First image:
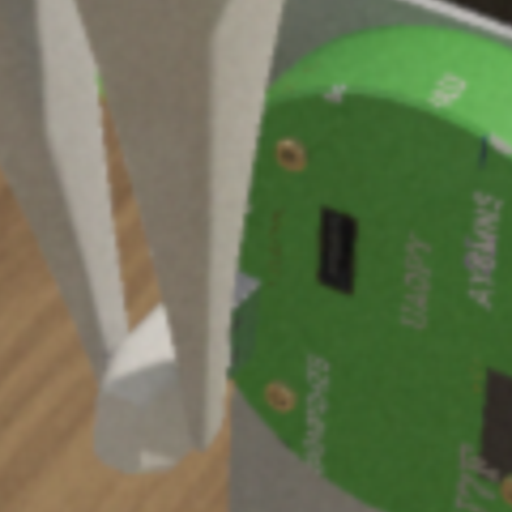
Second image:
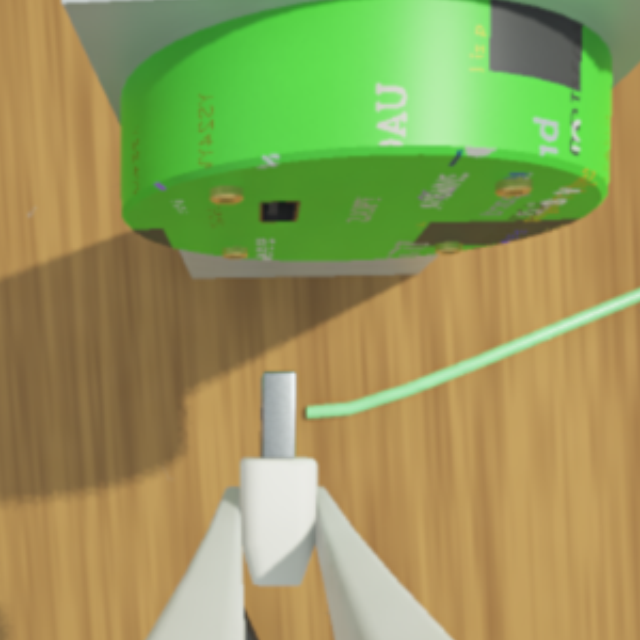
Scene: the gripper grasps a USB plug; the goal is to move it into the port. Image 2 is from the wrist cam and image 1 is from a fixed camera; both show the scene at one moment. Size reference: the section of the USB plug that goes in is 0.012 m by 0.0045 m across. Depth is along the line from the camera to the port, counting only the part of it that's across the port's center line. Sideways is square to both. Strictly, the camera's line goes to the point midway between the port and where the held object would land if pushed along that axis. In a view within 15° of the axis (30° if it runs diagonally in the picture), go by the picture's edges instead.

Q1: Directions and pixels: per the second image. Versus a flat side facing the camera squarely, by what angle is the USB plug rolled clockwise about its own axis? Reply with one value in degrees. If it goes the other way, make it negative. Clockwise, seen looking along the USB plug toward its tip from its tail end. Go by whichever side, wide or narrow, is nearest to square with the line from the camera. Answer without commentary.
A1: 3

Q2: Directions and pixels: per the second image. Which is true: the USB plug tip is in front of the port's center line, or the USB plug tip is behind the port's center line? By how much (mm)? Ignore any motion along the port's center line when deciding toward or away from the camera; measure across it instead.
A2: 5.4 mm in front

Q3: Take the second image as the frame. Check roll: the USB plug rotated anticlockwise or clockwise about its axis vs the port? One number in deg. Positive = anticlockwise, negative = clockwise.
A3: -2
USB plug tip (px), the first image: (243, 311)
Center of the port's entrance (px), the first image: (337, 251)
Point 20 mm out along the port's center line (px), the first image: (259, 329)
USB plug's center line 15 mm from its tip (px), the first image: (181, 372)
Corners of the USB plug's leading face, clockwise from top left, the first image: (231, 267), (261, 280), (255, 354), (225, 341)
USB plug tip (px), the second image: (277, 374)
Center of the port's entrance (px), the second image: (279, 211)
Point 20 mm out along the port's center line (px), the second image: (278, 349)
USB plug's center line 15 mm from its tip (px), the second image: (276, 479)
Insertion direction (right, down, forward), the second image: [0.00, -1.00, -0.07]
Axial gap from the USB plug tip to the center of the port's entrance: 23.9 mm
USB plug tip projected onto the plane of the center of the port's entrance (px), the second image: (278, 203)
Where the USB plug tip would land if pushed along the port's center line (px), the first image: (337, 217)
